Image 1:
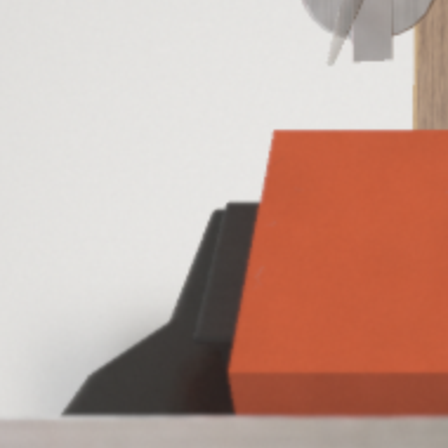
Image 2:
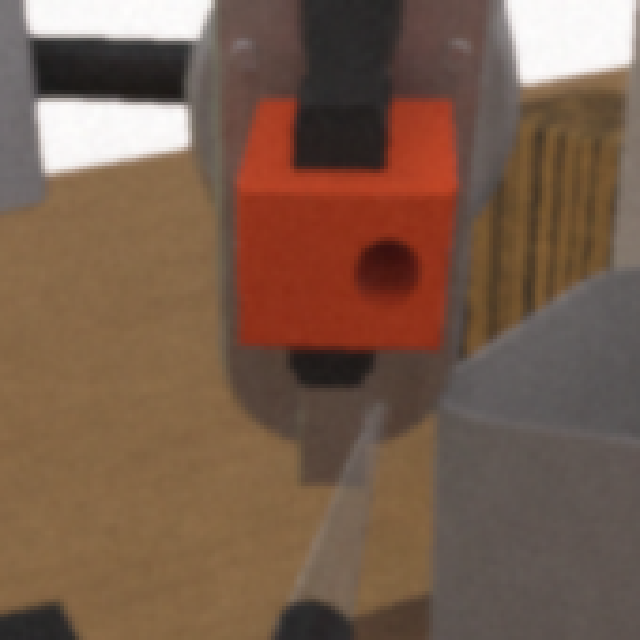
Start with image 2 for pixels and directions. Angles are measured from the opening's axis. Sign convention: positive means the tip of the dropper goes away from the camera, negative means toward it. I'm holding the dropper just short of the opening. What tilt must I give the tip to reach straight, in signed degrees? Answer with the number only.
9
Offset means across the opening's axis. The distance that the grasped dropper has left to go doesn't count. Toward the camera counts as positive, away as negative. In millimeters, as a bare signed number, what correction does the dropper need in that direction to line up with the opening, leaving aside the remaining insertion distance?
-8.8
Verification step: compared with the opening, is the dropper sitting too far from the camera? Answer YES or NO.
NO
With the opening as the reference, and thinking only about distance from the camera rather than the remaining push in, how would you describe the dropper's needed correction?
Further from the camera
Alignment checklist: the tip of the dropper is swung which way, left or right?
right
